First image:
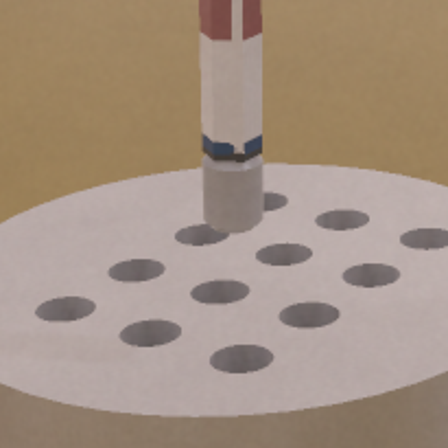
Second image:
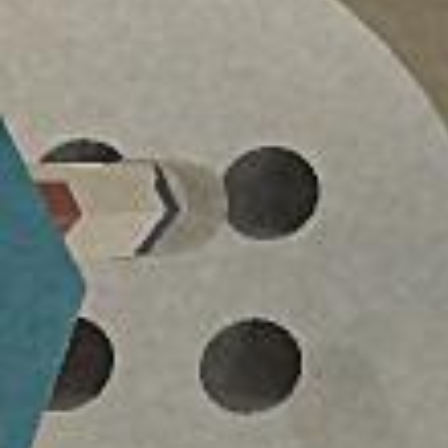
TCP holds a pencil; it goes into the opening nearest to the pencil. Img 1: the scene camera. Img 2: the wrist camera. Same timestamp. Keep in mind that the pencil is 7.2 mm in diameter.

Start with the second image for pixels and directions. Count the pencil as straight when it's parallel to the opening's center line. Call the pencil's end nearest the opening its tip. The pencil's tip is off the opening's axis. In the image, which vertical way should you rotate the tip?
Up
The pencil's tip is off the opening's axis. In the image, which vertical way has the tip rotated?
Down
